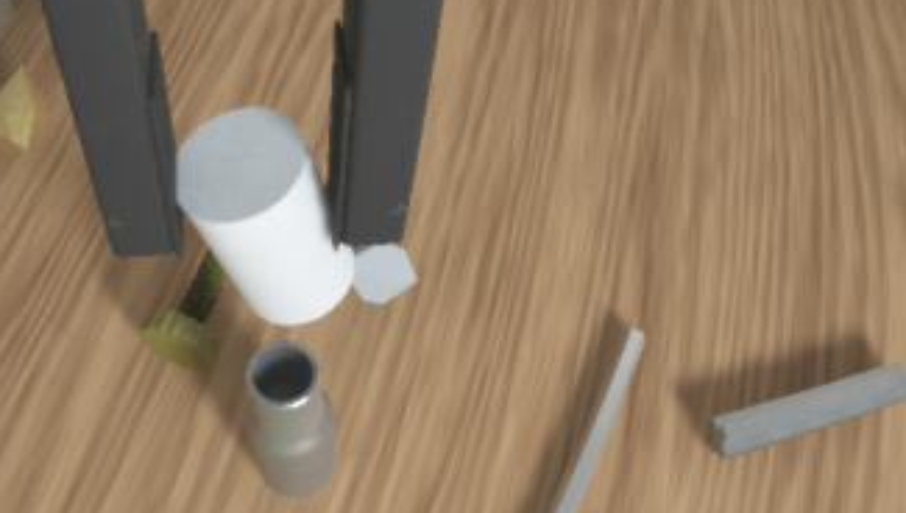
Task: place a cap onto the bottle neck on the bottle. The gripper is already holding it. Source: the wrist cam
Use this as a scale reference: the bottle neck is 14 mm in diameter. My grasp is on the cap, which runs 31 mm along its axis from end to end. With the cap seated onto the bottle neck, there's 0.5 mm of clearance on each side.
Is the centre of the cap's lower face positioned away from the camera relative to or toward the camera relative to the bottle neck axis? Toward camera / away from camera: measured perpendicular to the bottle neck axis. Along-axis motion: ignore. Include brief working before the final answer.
Leading end at (296, 271), bottle neck at (282, 373)
Gap along the axis ≈ 24.4 mm
Pushed straight on, it lands at (304, 338)
Its miss has a component of 31.5 px away from the camera
Scale that way ≈ 4.79 px/mm
Offset = 31.5 / 4.79 = 6.6 mm
Final answer: away
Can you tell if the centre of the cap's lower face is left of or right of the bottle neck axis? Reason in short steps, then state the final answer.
Leading end at (296, 271), bottle neck at (282, 373)
Gap along the axis ≈ 24.4 mm
Pushed straight on, it lands at (304, 338)
Its miss has a component of 26.8 px right
Scale that way ≈ 5.34 px/mm
Offset = 26.8 / 5.34 = 5.0 mm
Final answer: right
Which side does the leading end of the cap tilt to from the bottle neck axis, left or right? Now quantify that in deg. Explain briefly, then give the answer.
Leading end at (296, 271)
30 mm back along its center line: (239, 167)
If it were straight, that would be at (282, 160)
The difference has a component of 43.8 px left
At about 7.16 px/mm, that's 43.8 / 7.16 = 6.1 mm
Its back end leans asin(6.1 / 30) = 12° that way, so its leading end points right
Final answer: right, 12°
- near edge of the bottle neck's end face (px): (287, 407)
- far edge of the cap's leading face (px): (289, 223)
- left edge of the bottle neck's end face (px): (245, 378)
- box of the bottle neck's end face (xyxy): [245, 339, 320, 407]
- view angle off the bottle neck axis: 25°
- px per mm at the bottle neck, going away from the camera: 4.9
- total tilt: 12°
